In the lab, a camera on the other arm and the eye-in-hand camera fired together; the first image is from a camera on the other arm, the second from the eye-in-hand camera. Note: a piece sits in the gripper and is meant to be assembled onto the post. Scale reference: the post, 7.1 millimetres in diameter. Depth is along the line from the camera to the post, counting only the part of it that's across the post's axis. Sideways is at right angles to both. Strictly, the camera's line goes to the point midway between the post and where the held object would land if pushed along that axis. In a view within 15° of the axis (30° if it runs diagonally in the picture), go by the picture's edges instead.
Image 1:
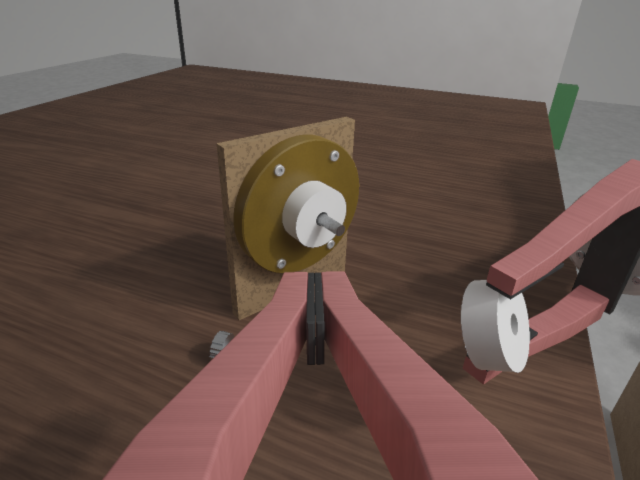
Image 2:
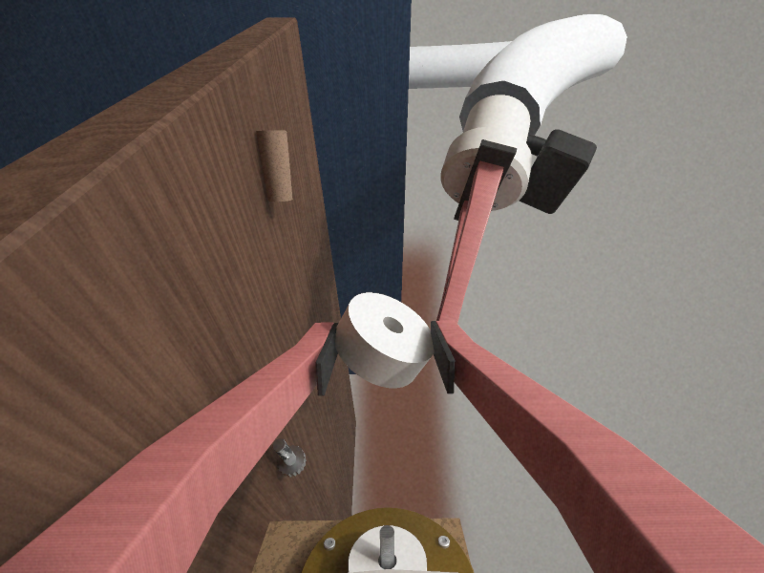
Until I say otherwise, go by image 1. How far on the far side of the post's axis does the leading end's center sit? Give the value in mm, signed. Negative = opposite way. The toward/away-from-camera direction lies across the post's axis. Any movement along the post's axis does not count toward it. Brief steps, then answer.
Image 1: leading end at (479, 324), post at (340, 230)
Image 2: leading end at (376, 350), post at (387, 531)
Let g be the gap along the axis, d the offset away from image 1's camera, and s the offset downward in image 1
s ≈ 1.7 mm
In image 1 it looks 74.1 mm out along the axis: 0.77 g + 0.64 d = 74.1
In image 2 it looks 62.3 mm out along the axis: 0.67 g - 0.56 d + 0.5 s = 62.3
Solving: g = 94.0 mm, d = 2.7 mm
So: 2.7
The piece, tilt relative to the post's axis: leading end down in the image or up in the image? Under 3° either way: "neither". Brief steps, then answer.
Leading end at (479, 324)
10 mm back along its center line: (502, 324)
If it were straight, that would be at (499, 337)
The difference has a component of 12.6 px up in the image
At about 2.34 px/mm, that's 12.6 / 2.34 = 5.4 mm
Its back end leans asin(5.4 / 10) = 33° that way, so its leading end points down in the image
So: down
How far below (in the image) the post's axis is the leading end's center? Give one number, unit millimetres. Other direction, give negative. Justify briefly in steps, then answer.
Leading end at (479, 324), post at (340, 230)
Gap along the axis ≈ 94.5 mm
Pushed straight on, it lands at (341, 234)
Its miss has a component of 2.9 px down in the image
Scale that way ≈ 1.71 px/mm
Offset = 2.9 / 1.71 = 1.7 mm
So: 1.7
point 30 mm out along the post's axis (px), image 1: (376, 253)
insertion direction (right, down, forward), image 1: [-0.61, -0.42, 0.68]
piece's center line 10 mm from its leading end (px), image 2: (387, 333)
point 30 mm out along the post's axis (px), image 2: (386, 479)
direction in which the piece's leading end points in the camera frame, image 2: [-0.46, 0.75, 0.47]
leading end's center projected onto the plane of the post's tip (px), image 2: (380, 533)
